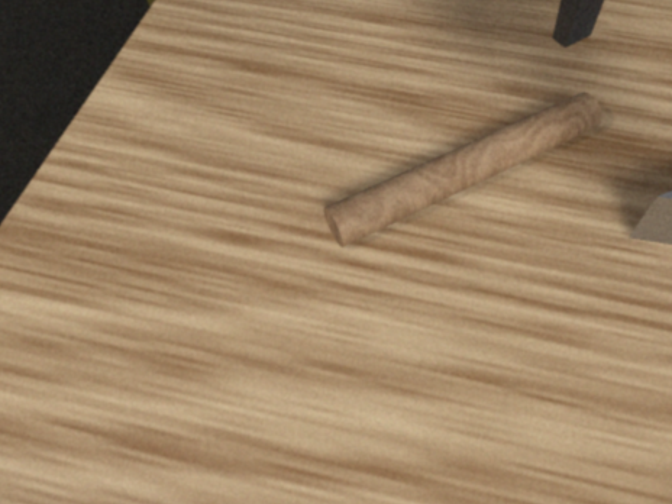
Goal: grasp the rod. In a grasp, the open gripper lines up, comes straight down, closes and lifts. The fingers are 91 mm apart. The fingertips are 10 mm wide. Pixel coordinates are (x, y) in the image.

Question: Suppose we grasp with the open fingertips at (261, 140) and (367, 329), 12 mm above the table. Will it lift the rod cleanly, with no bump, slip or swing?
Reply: No.
